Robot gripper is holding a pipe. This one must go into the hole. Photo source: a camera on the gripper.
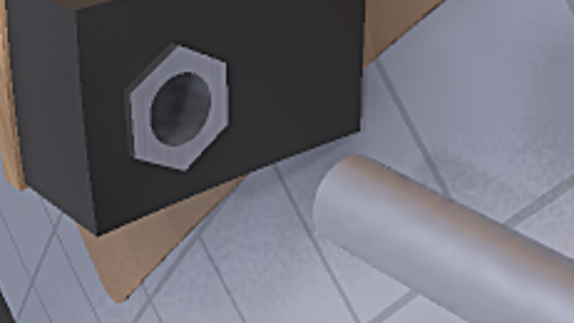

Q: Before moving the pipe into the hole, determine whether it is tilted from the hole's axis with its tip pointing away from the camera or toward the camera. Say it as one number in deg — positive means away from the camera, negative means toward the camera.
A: 0
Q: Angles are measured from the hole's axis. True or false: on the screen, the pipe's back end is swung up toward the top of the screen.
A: False
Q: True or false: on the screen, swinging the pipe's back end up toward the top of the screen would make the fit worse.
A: False
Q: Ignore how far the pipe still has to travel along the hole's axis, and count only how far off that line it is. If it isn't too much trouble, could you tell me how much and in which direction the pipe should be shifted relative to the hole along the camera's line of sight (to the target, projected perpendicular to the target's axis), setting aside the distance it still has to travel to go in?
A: 4.2 mm away from the camera
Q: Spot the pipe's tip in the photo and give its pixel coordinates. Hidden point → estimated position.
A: (348, 198)
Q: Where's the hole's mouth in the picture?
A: (180, 109)
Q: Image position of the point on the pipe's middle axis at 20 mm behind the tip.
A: (432, 244)
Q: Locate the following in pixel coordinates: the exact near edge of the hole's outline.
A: (154, 96)
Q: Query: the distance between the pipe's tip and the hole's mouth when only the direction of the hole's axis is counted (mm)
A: 58.0 mm
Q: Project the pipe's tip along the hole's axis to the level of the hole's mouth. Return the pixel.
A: (164, 106)
